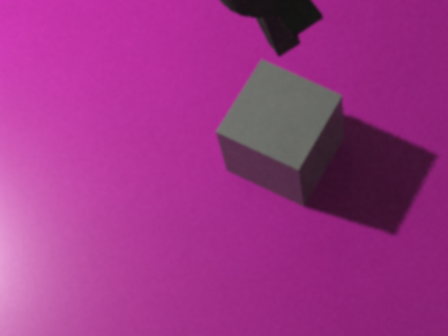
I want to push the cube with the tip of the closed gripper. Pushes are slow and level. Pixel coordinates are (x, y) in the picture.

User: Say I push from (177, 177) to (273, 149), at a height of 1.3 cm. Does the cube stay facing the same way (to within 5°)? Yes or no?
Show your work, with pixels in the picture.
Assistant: In the picture, it goes mostly right.
The center of mass is at (282, 134). Projected to the push's height, it's at (284, 145).
The push's line passes through the center of mass.
Pushing right, through the center of mass, slides it with almost no turn.
Answer: Yes
